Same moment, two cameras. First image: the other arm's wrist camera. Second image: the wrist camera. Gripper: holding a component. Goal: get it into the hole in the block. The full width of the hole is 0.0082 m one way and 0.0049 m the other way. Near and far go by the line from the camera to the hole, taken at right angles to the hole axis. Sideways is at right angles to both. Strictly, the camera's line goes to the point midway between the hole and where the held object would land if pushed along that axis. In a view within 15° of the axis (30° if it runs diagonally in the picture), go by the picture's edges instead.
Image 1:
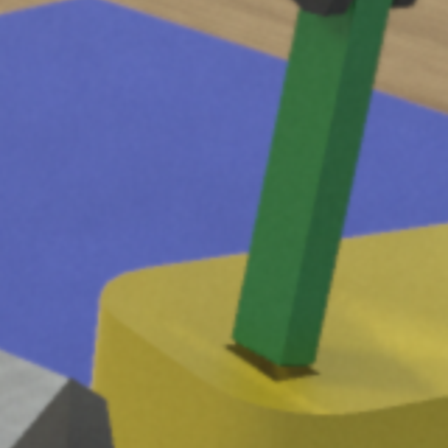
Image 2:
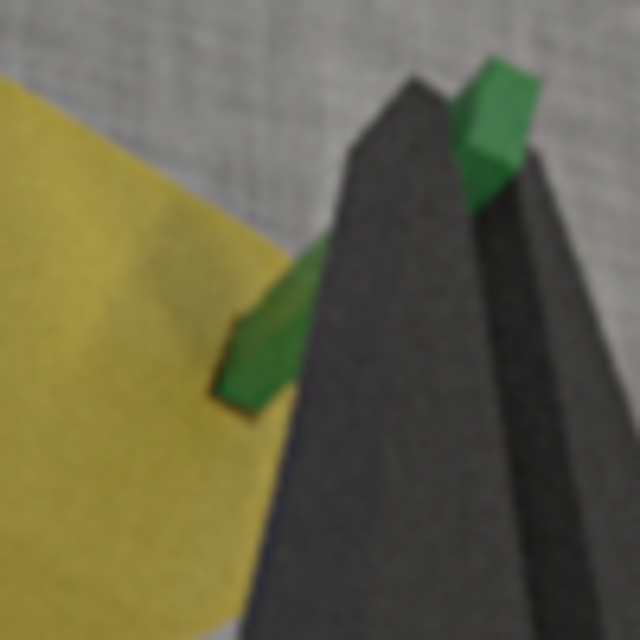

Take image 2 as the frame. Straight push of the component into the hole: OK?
No. Swing the component's back end 5° toward the bottom of the picture and 8° away from the viewer, pivoting on its leading end. Then push it straight in.
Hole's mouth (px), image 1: [271, 360]
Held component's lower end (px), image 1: [272, 353]
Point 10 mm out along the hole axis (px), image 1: [284, 254]
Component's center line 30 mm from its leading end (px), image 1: [341, 20]
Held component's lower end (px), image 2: [249, 365]
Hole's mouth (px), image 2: [246, 368]
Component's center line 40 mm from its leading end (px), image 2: [471, 144]
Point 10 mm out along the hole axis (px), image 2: [314, 322]
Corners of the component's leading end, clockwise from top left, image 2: [241, 316], [284, 337], [259, 416], [214, 395]
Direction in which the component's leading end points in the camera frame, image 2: [-0.39, 0.51, 0.77]
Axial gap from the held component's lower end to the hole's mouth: 1 mm
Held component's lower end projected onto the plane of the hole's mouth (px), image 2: [245, 368]
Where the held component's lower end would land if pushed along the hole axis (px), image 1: [271, 360]
